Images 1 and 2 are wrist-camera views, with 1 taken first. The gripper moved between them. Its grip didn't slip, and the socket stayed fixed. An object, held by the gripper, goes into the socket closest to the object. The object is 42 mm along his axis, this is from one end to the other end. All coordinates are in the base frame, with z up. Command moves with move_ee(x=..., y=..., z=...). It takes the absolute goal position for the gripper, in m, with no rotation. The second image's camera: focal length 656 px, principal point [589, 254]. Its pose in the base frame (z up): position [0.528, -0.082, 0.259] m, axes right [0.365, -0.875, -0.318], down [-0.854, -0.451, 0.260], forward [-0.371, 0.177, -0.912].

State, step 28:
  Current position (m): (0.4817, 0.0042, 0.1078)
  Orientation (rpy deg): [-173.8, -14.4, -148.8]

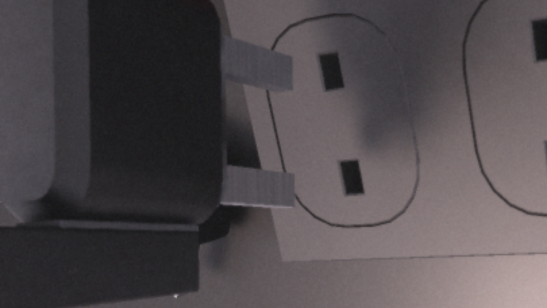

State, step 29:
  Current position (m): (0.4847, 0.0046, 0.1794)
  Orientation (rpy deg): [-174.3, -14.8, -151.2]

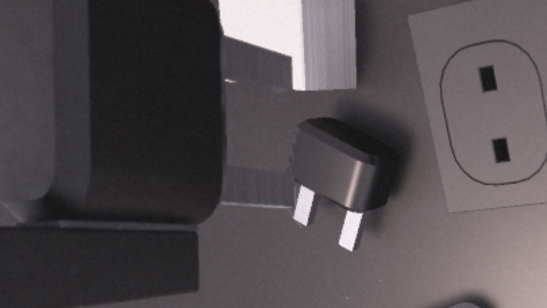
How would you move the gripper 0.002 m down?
move_ee(x=0.4847, y=0.0046, z=0.1774)

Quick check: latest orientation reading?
[-174.3, -14.8, -151.2]
